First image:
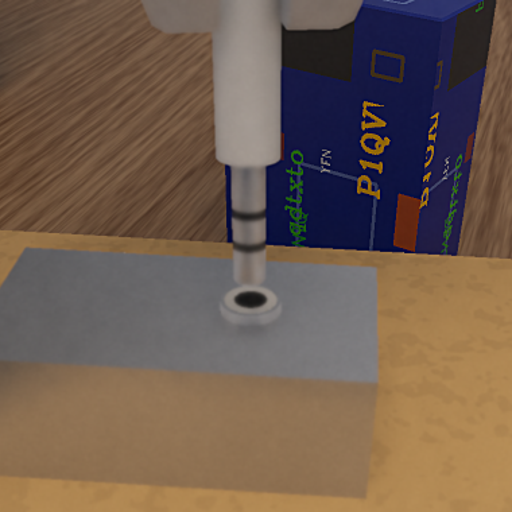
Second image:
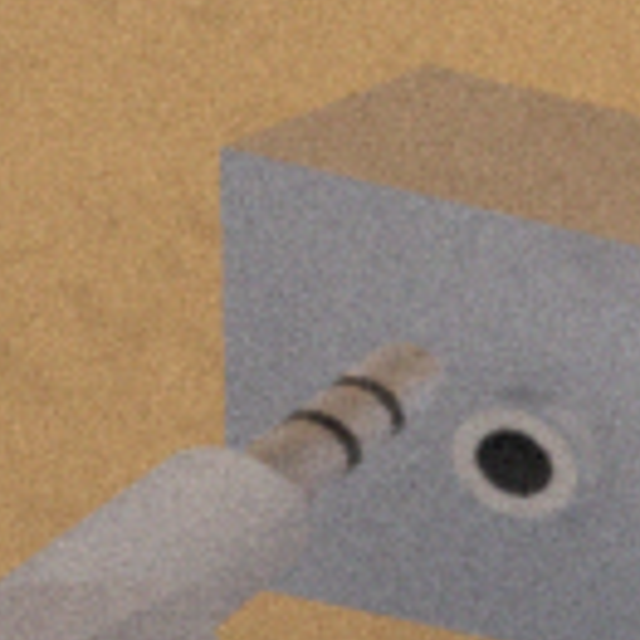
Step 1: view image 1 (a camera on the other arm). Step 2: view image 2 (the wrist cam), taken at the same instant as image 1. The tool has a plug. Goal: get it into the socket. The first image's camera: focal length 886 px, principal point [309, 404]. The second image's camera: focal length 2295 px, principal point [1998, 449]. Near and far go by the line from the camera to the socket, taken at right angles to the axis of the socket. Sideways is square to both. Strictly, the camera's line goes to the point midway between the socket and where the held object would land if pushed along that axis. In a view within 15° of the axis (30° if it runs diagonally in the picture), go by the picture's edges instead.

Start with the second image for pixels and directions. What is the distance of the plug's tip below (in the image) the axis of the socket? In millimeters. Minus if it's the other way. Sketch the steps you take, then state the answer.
Tip at [417, 368], socket at [514, 462]
Gap along the axis ≈ 7.5 mm
Pushed straight in, it lands at [502, 317]
Its miss has a component of 130.4 px toward the top of the picture
Scale that way ≈ 20.14 px/mm
Offset = 130.4 / 20.14 = 6.5 mm
Answer: -6.5

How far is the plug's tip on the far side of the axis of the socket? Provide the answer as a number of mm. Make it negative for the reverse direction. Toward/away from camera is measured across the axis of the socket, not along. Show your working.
The second image: tip at [417, 368], socket at [514, 462]
The first image: tip at [249, 282], socket at [250, 299]
Let g be the gap along the axis, d the offset away from the second image's camera, and s the offset downward in the second image
s ≈ -6.5 mm
In the second image it looks 0.1 mm out along the axis: 0.62 g + 0.78 d + 0.03 s = 0.1
In the first image it looks -0.1 mm across the axis (right is positive): 0.77 d - 0.64 s = -0.1
Solving: g = 7.4 mm, d = -5.5 mm
Answer: -5.5

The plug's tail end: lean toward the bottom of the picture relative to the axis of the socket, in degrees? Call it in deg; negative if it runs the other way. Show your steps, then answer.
Tip at [417, 368]
10 mm back along its center line: [290, 466]
If it were straight, that would be at [285, 446]
The difference has a component of 20.0 px toward the bottom of the picture
At about 23.8 px/mm, that's 20.0 / 23.8 = 0.8 mm
Its tail end leans asin(0.8 / 10) = 5° that way, so its tip points toward the top of the picture
Answer: 5

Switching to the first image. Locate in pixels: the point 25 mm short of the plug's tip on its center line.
[246, 42]

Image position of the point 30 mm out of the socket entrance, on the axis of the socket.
[248, 49]

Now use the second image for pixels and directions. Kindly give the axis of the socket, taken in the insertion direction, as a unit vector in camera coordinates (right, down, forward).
[-0.03, -0.39, 0.92]

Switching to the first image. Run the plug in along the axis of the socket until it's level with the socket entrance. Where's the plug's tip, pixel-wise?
[250, 338]
